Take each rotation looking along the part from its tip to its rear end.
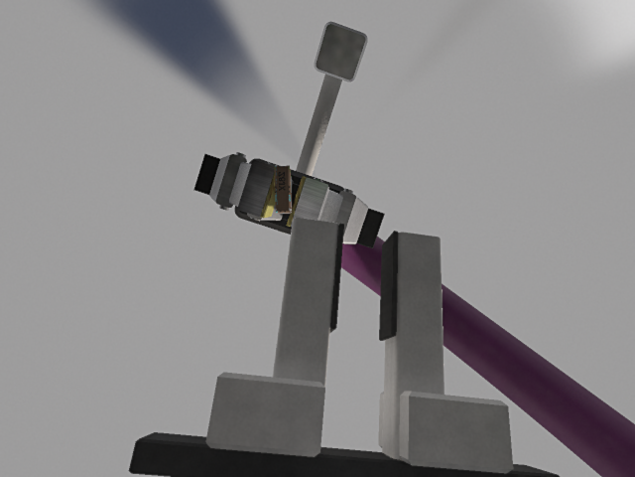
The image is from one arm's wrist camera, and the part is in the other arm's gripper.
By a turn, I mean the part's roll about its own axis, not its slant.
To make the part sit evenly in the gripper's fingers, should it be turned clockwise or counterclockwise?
clockwise
